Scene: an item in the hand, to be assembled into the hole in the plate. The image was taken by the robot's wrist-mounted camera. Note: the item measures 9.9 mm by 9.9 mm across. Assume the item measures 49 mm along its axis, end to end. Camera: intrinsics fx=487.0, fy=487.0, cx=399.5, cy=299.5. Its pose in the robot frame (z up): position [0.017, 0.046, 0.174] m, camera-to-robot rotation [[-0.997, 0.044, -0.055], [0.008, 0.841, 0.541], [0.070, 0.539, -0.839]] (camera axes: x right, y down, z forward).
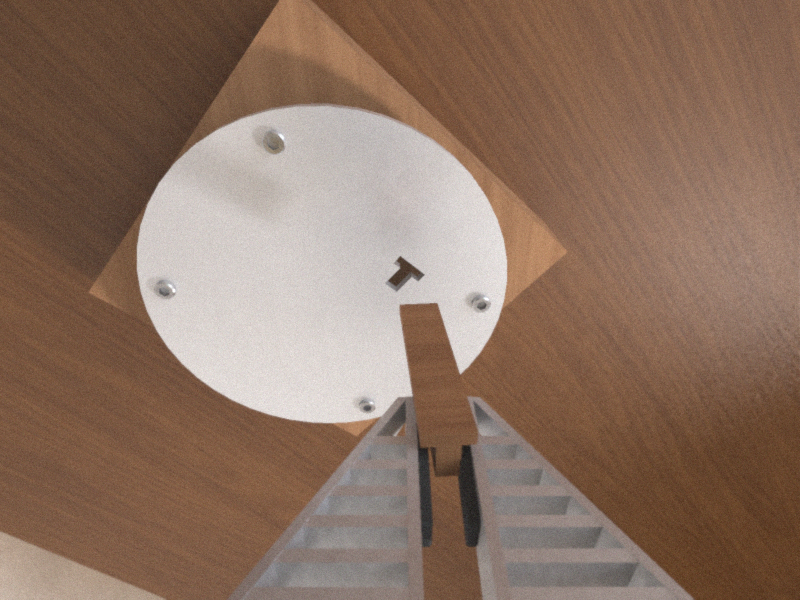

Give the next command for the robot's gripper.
Swing the item's back end 6° to the far side, pivoting on its tip. Twist it 42° clockwise, as seen from its back end. Shift the item 2.7 mm left and 1.9 mm to the far side. Then slide it straight in.
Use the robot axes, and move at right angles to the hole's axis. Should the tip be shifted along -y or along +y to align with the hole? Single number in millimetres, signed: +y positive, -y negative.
2.3
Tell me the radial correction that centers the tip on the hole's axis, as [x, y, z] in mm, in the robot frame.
[2.4, 2.3, 0.0]
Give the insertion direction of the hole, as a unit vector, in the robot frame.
[0.00, 0.00, -1.00]
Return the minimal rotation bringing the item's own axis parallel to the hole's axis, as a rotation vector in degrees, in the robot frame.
[-6, 0, 0]
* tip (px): [418, 320]
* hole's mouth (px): [401, 276]
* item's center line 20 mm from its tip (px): [427, 362]
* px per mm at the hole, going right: 3.2
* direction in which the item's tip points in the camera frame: [-0.07, -0.44, 0.89]
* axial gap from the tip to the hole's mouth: 27.2 mm
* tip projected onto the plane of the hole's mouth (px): [409, 270]
